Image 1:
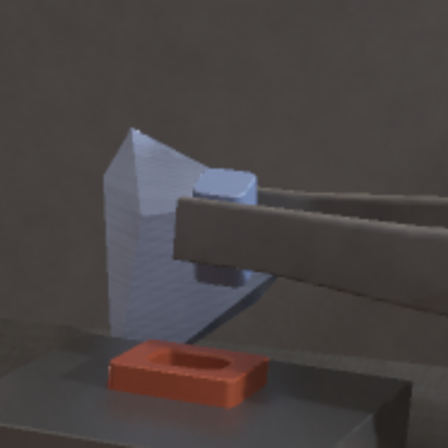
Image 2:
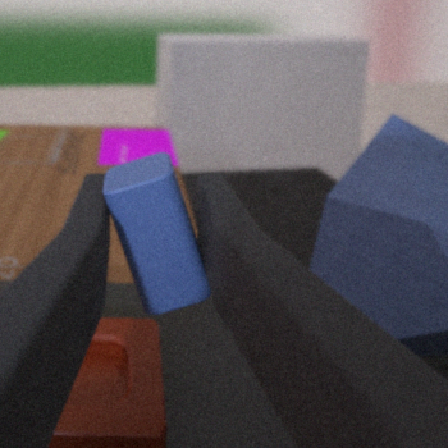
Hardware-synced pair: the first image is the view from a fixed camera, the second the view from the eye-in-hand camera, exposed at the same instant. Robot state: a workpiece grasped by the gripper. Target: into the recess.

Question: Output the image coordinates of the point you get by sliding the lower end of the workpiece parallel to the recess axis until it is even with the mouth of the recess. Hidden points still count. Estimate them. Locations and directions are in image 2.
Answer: [173, 373]
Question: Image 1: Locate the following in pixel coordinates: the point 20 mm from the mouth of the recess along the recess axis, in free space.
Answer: [196, 283]
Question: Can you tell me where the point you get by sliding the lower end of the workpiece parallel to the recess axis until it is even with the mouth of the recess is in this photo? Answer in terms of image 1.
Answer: [218, 346]
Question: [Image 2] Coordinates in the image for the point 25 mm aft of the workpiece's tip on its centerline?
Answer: [140, 180]
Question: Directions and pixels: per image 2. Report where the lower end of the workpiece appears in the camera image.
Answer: [176, 288]
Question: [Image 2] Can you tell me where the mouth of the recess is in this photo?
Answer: [84, 366]
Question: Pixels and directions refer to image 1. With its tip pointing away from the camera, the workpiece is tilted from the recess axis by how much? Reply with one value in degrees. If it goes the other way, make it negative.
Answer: 18
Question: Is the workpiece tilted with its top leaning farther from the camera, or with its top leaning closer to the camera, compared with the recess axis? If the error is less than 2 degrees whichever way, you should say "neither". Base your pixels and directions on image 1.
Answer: Closer
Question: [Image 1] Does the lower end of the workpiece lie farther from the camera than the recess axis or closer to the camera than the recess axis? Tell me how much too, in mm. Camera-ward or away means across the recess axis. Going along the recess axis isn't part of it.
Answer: Farther, 18.2 mm
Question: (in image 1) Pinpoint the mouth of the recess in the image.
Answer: [190, 359]
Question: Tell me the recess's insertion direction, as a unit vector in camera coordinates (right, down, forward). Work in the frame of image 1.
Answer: [-0.06, 0.96, 0.27]
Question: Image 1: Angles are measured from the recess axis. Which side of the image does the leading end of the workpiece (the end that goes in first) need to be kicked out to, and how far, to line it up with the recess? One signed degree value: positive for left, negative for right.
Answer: 5°
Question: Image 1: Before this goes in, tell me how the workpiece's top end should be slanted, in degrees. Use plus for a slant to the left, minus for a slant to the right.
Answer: -5°
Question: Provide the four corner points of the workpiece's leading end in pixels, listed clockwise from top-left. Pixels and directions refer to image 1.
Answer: [208, 258], [256, 265], [241, 288], [192, 281]
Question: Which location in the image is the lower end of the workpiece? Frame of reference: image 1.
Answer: [224, 273]
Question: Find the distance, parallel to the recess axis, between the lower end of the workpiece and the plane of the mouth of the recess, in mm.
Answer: 20.0 mm
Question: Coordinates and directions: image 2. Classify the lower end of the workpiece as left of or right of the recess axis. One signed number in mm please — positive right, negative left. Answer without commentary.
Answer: 19.5
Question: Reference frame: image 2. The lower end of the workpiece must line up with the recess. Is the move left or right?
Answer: Left
